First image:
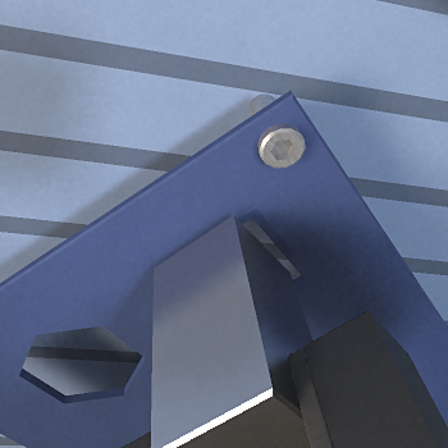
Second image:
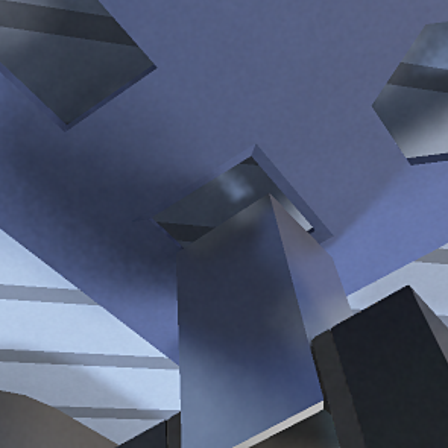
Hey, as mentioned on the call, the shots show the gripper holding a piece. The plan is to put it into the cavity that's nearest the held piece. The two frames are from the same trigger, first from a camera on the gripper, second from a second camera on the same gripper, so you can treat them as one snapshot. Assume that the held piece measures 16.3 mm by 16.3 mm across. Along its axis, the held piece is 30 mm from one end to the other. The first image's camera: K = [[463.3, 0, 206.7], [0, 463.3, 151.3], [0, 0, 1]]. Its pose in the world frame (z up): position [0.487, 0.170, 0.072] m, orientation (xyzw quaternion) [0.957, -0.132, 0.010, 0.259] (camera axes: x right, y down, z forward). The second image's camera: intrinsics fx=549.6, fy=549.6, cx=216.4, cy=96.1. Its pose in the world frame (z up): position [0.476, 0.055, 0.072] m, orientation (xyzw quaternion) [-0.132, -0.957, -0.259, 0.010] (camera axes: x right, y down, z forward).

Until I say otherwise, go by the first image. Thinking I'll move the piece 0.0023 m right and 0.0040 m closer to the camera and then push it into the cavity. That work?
No. That move goes the wrong way. Twist the piece 3° clockwise, as seen from its rear end. Move the piece 0.0023 m right and 0.0040 m farther from the camera. Then push it straight in.
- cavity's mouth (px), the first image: [237, 277]
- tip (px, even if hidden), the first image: [222, 268]
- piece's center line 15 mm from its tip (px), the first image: [235, 345]
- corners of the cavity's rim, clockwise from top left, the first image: [167, 273], [253, 221], [305, 281], [224, 326]
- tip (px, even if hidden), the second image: [255, 253]
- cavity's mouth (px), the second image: [234, 229]
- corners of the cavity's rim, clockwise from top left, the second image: [148, 223], [252, 159], [316, 234], [220, 289]
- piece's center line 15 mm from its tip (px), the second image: [273, 344]
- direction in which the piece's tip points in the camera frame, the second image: [-0.09, -0.49, 0.87]
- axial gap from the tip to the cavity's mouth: 0.0014 m
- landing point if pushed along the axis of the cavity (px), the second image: [253, 246]
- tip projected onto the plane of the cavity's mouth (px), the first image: [222, 263]
